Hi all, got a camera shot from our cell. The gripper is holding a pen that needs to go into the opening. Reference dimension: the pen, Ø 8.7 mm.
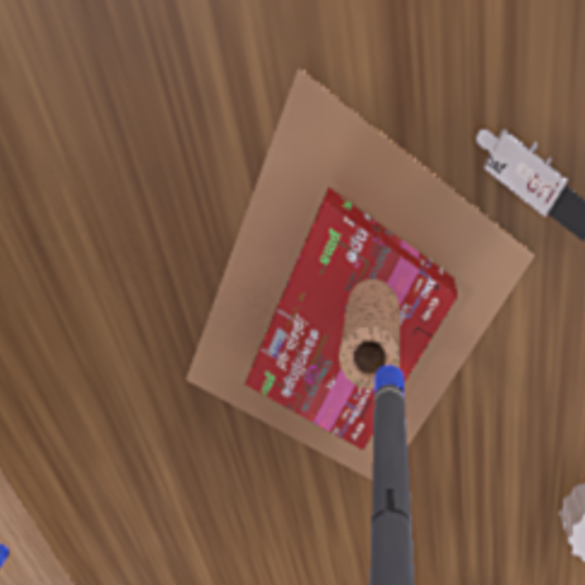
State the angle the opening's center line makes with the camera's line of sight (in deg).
21°

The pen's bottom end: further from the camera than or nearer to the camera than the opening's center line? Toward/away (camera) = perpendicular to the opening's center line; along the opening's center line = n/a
Further

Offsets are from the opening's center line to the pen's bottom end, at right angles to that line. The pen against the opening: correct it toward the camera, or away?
toward the camera

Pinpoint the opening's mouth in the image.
(369, 359)

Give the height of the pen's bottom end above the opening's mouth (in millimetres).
9 mm

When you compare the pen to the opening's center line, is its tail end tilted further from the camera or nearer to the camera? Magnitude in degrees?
Further, 1°

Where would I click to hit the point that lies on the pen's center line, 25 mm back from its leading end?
(389, 419)

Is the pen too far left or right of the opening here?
right

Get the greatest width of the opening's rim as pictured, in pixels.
34 px

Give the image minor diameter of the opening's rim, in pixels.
32 px

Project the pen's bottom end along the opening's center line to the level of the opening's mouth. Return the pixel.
(389, 366)

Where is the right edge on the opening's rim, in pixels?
(386, 360)
